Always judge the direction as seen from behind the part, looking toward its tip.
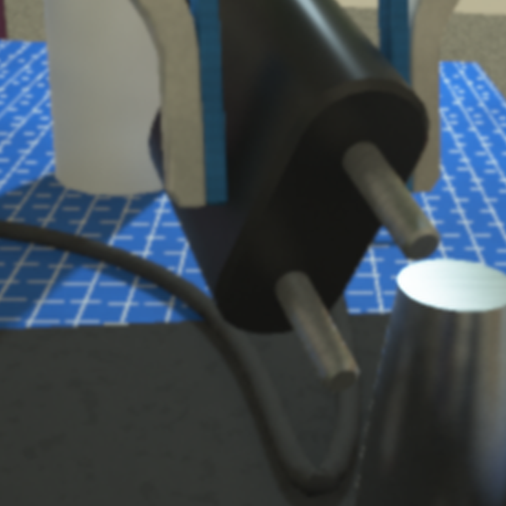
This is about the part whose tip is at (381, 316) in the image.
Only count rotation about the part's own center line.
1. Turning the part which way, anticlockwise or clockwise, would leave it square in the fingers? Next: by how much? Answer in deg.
18 degrees clockwise
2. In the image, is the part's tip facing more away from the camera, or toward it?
toward
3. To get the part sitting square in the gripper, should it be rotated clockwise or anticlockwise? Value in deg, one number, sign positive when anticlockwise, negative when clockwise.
-18
